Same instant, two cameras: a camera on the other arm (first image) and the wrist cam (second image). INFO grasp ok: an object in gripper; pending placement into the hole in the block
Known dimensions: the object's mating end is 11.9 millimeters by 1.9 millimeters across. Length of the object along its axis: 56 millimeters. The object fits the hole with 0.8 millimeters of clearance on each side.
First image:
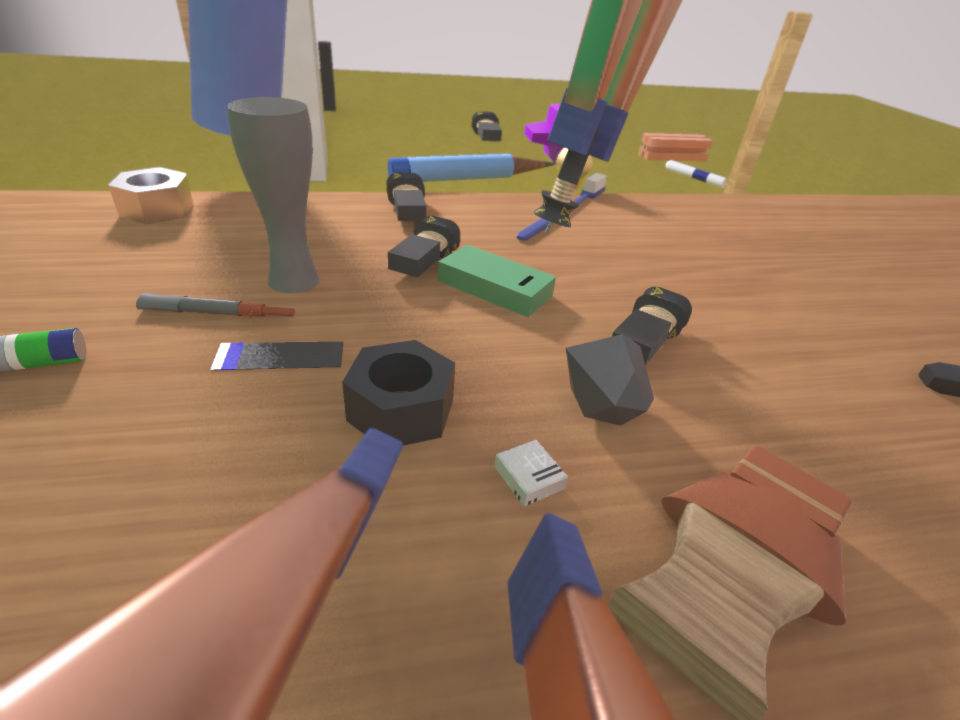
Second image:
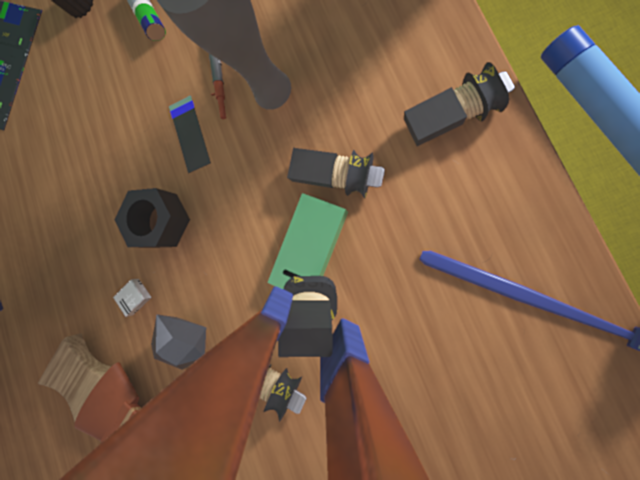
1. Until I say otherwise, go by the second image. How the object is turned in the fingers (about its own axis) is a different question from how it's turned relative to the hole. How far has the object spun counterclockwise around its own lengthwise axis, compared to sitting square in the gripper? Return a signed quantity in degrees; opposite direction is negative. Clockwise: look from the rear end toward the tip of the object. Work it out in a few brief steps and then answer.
Across its tip, its midline runs from (300, 290) to (320, 290)
Square in the fingers, that would run from (301, 286) to (319, 294)
So it's rolled about 27° counterclockwise
Answer: 27
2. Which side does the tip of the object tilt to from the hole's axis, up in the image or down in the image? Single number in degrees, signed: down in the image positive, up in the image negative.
-15
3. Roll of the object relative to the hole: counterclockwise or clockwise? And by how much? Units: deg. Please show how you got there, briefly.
Across its tip, its midline runs from (300, 290) to (320, 290)
Matched to the hole, that would run from (301, 287) to (319, 294)
So it's rolled about 21° counterclockwise
Answer: 21° counterclockwise
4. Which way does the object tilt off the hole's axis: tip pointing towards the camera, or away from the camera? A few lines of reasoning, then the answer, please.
Tip at (310, 290)
50 mm back along its center line: (306, 334)
If it were straight, that would be at (274, 306)
The difference has a component of 20.1 px towards the camera
At about 2.6 px/mm, that's 20.1 / 2.6 = 7.7 mm
Its rear end leans asin(7.7 / 50) = 9° that way, so its tip points away from the camera
Answer: Away
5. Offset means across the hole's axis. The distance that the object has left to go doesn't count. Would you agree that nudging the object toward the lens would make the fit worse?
Yes
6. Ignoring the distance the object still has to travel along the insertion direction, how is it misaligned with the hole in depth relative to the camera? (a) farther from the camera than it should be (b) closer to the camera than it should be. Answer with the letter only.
b
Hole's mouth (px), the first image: (526, 280)
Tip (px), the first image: (546, 232)
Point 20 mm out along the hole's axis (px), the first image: (531, 246)
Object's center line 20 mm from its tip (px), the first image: (561, 196)
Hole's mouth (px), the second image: (292, 275)
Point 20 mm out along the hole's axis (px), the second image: (281, 277)
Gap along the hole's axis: 21.3 mm
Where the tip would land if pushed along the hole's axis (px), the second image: (319, 286)
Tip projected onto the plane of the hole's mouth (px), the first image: (541, 268)
